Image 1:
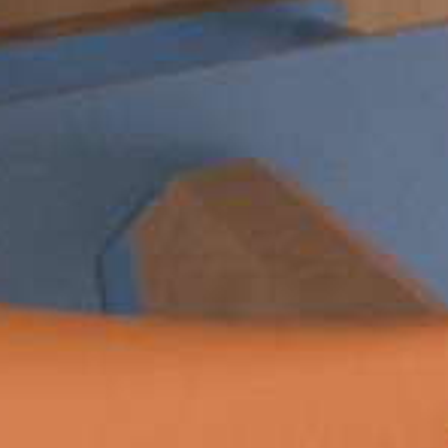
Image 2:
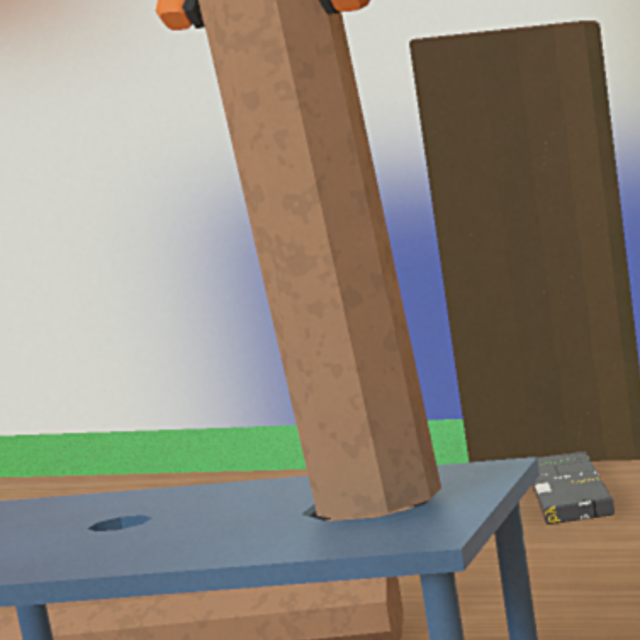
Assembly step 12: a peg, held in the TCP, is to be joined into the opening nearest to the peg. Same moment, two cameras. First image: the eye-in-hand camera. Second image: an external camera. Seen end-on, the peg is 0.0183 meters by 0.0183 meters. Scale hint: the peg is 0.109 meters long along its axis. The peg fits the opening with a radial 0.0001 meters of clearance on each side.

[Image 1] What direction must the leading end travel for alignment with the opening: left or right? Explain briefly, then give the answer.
Leading end at [225, 241], opening at [201, 268]
Gap along the axis ≈ 0.7 mm
Pushed straight in, it lands at [223, 239]
Its miss has a component of 22.5 px right
Scale that way ≈ 9.97 px/mm
Offset = 22.5 / 9.97 = 2.3 mm
Answer: left
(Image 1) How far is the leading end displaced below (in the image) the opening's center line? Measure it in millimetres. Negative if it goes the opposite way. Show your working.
Leading end at [225, 241], opening at [201, 268]
Gap along the axis ≈ 0.7 mm
Pushed straight in, it lands at [223, 239]
Its miss has a component of 24.6 px up in the image
Scale that way ≈ 8.7 px/mm
Offset = 24.6 / 8.7 = 2.8 mm
Answer: -2.8
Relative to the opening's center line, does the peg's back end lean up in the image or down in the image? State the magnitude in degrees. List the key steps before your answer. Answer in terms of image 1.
Leading end at [225, 241]
20 mm back along its center line: [272, 294]
If it were straight, that would be at [270, 282]
The difference has a component of 11.6 px down in the image
At about 9.68 px/mm, that's 11.6 / 9.68 = 1.2 mm
Its back end leans asin(1.2 / 20) = 3° that way, so its leading end points up in the image
Answer: 3° down
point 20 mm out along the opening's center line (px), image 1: [245, 313]
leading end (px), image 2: [380, 501]
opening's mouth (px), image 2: [369, 503]
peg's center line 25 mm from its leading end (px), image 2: [346, 347]
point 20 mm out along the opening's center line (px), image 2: [350, 381]
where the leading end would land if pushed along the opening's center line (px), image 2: [380, 505]
